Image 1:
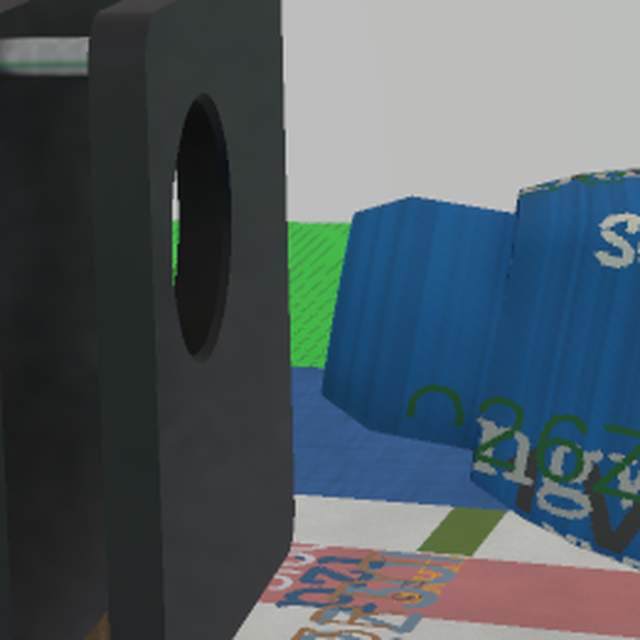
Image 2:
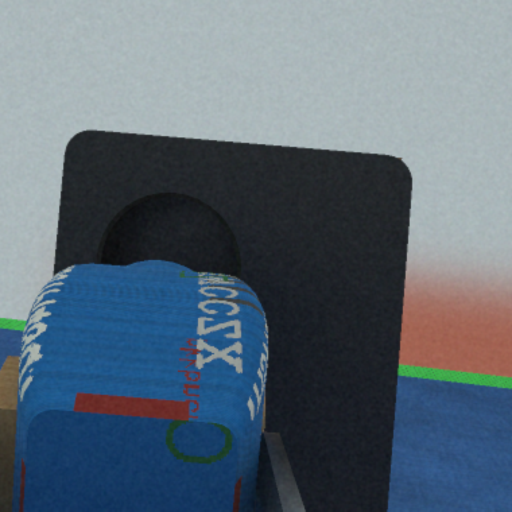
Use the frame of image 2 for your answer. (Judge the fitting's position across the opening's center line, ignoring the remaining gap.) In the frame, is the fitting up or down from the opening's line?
It's down from the line in the frame.
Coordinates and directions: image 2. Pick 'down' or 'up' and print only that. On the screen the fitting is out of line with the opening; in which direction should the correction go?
up
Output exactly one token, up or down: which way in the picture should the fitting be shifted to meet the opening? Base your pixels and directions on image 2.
up
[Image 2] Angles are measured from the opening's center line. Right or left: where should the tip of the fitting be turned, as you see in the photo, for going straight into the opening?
right
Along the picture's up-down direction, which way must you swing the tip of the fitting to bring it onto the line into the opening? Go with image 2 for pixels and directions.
Downward
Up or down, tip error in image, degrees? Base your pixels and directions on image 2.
Up 11°
